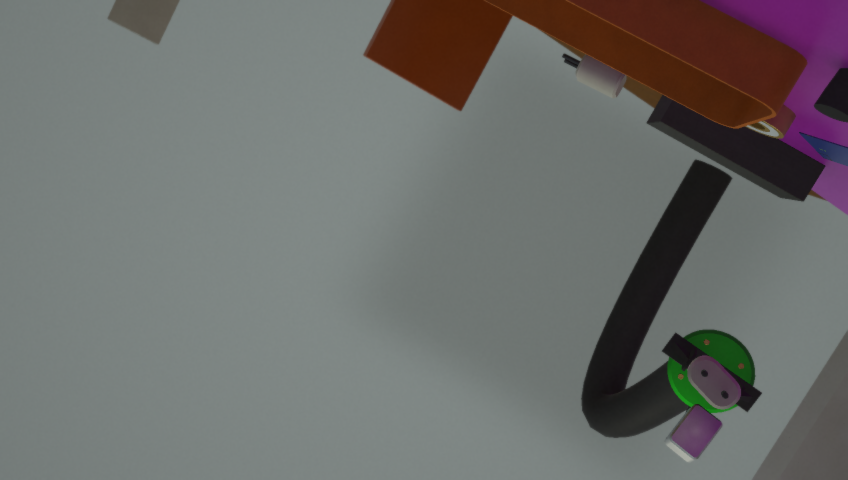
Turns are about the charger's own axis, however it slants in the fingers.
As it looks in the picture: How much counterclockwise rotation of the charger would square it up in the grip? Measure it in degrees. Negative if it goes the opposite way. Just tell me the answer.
12
